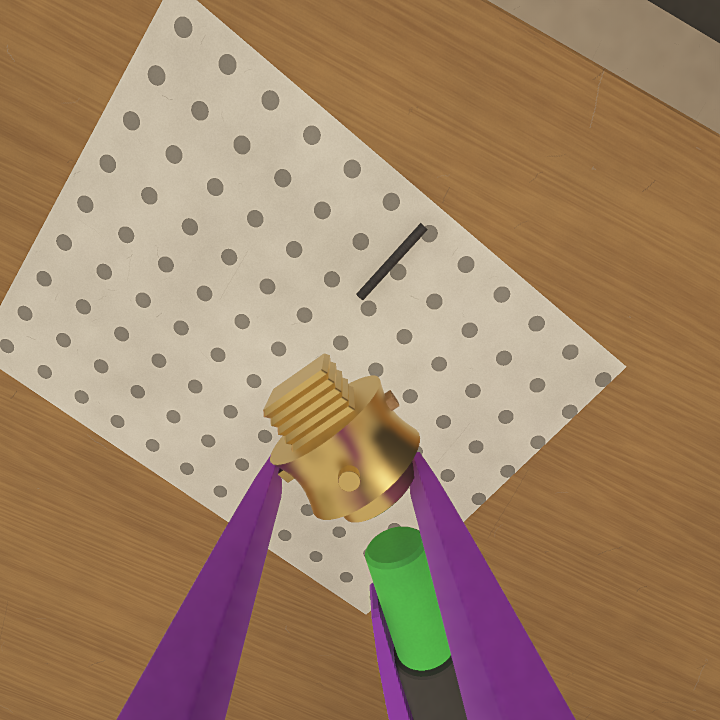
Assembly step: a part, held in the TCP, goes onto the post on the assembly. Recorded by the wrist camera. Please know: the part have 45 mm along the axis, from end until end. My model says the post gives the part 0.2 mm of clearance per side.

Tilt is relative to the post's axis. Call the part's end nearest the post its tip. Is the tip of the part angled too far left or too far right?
Too far right

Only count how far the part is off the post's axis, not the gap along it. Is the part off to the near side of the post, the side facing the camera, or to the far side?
far
